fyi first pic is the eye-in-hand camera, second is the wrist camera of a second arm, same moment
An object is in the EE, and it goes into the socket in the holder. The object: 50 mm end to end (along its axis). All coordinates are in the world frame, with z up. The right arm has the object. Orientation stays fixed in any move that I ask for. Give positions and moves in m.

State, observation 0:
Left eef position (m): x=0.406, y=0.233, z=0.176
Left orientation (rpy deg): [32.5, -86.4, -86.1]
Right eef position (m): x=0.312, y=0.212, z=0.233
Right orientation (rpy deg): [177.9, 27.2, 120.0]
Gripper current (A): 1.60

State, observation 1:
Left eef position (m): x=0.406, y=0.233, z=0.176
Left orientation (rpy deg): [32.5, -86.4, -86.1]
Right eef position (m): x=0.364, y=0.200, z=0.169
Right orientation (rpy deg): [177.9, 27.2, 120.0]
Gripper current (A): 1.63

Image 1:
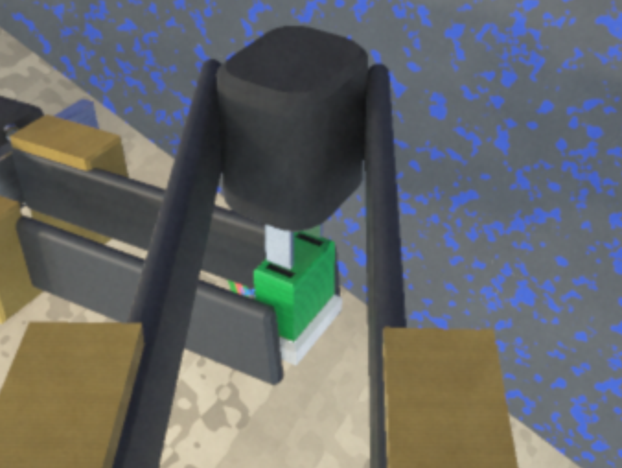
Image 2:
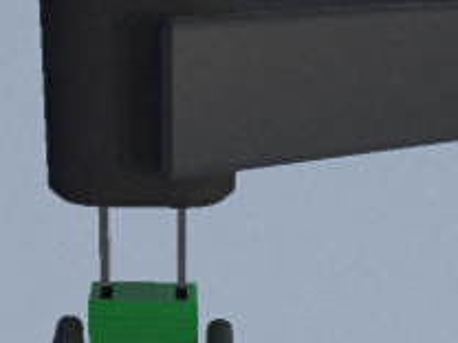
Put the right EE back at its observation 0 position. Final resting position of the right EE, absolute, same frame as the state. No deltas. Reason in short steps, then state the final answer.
Now at x=0.364, y=0.200, z=0.169
Move by x=-0.052, y=0.012, z=0.064
x: 0.364 - 0.052 = 0.312
y: 0.200 + 0.012 = 0.212
z: 0.169 + 0.064 = 0.233
Answer: x=0.312, y=0.212, z=0.233
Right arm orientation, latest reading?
[177.9, 27.2, 120.0]
